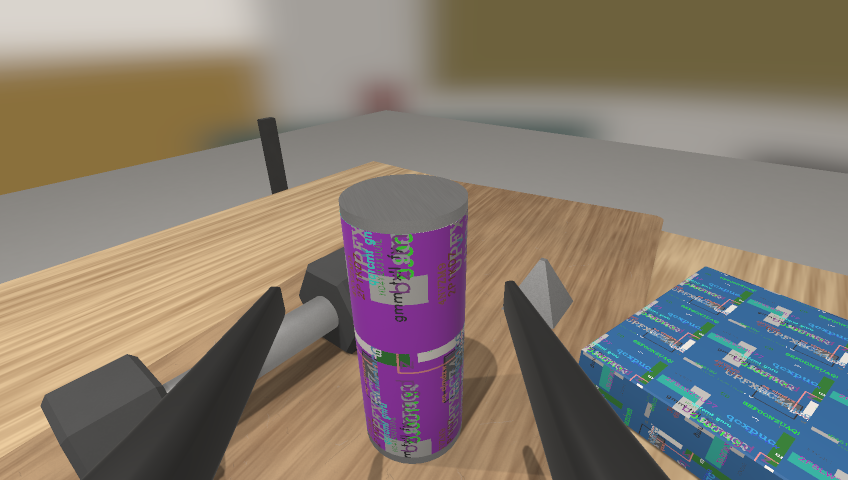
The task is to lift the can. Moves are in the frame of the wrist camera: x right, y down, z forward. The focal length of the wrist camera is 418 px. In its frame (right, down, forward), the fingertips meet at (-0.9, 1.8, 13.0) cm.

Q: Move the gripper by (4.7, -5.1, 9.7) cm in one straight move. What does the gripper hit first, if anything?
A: The can

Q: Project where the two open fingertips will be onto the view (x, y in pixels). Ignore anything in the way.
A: (429, 180) and (556, 177)
